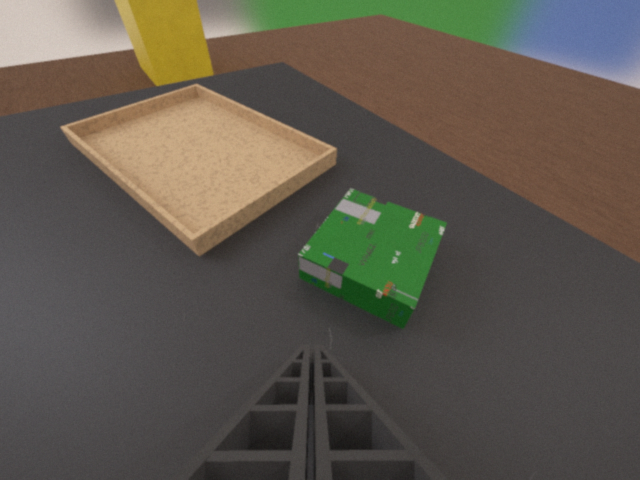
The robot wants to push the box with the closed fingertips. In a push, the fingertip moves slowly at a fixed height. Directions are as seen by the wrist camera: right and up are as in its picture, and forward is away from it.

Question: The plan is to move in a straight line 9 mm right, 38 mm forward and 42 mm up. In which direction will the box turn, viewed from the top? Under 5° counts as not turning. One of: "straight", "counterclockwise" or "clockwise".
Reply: clockwise

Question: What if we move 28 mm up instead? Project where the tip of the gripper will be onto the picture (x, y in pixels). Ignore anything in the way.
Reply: [311, 304]
